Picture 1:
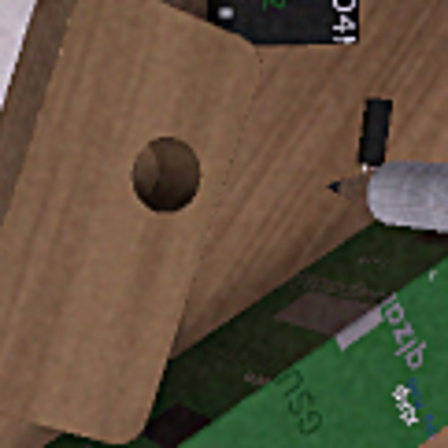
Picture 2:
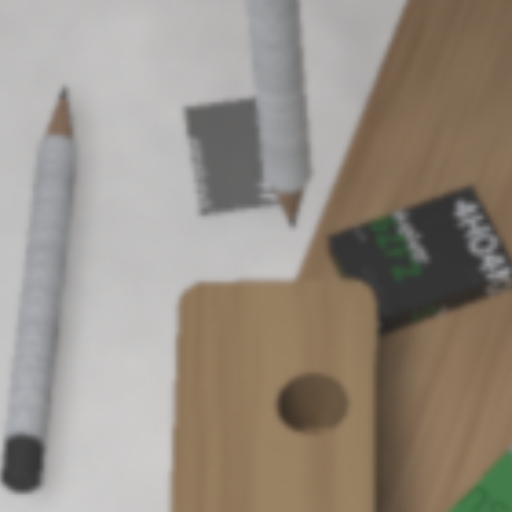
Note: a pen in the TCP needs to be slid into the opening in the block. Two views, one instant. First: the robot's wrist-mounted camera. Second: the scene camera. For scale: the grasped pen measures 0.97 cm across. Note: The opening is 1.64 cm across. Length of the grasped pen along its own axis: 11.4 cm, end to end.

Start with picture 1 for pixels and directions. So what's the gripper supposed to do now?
It's lined up and straight, so guide it straight in.
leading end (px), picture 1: x=330, y=186
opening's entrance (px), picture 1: x=166, y=175
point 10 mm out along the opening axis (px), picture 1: x=186, y=177
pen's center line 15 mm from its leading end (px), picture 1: x=382, y=191
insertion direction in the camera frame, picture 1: [-0.41, -0.17, 0.90]
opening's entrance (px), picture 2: x=312, y=403
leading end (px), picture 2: x=292, y=226
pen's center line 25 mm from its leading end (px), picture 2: x=286, y=151
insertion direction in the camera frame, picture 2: [0.02, 0.42, 0.91]
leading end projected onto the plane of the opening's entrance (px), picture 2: x=308, y=400
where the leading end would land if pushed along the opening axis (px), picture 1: x=164, y=170
